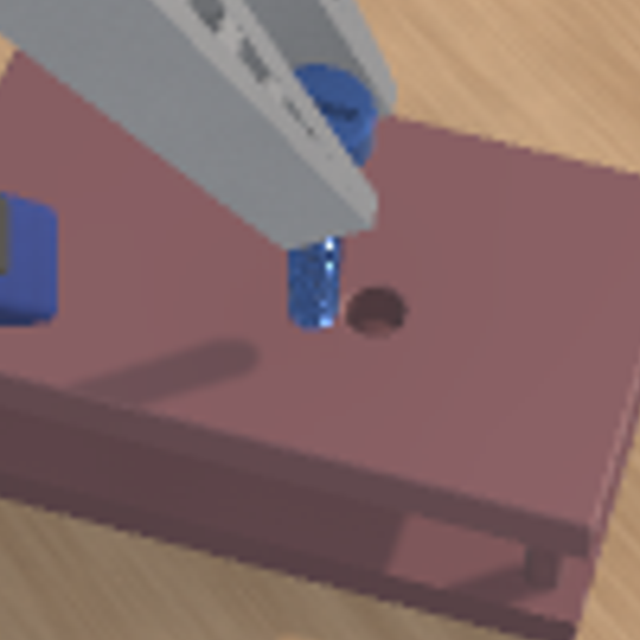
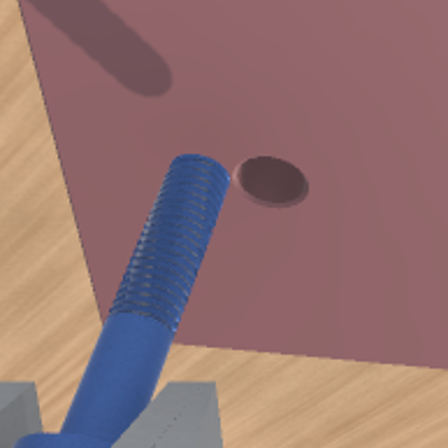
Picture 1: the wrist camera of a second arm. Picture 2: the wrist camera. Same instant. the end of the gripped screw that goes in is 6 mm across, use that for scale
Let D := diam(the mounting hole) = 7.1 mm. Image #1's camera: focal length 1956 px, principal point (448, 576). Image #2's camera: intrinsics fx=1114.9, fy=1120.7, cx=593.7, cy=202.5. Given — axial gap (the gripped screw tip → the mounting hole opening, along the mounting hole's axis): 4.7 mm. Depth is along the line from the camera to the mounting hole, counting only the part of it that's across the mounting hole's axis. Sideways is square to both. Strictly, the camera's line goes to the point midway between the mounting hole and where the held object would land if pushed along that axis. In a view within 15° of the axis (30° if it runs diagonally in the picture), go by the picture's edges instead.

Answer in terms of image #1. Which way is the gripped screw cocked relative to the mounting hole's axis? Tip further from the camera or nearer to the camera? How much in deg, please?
further, 5°
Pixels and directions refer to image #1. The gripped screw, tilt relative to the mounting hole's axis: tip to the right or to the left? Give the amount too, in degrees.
left, 3°
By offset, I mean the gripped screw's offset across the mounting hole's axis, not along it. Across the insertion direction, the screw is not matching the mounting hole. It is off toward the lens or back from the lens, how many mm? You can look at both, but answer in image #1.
Toward the lens, 3.4 mm.
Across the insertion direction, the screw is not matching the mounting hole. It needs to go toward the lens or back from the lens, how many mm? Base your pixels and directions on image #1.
Back from the lens, 3.4 mm.
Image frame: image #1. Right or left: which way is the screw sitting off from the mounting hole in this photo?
left
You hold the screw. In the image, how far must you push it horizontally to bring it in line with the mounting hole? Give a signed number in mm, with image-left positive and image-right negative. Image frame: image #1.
-7.1 mm
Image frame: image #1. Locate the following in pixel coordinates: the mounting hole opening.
(374, 310)
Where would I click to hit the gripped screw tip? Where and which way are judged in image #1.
(312, 309)
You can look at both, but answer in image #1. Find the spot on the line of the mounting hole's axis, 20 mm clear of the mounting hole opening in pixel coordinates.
(373, 194)
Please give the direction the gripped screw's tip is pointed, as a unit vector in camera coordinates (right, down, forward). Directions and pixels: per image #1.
[-0.08, 0.43, 0.90]
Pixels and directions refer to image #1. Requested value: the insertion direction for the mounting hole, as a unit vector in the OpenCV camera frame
[-0.03, 0.50, 0.86]
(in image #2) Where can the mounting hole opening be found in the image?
(270, 182)
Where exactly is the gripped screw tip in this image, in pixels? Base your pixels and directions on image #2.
(201, 172)
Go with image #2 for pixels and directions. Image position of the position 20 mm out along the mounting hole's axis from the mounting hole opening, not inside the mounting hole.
(228, 339)
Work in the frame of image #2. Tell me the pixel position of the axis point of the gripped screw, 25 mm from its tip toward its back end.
(113, 398)
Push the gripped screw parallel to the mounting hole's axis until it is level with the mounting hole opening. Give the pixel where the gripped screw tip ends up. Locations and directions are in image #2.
(212, 138)
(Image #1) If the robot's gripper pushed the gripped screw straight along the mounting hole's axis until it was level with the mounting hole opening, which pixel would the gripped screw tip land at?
(313, 334)
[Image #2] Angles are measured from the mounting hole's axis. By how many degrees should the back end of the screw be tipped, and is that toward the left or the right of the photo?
2°, toward the right.
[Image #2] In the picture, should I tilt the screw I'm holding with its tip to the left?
Yes
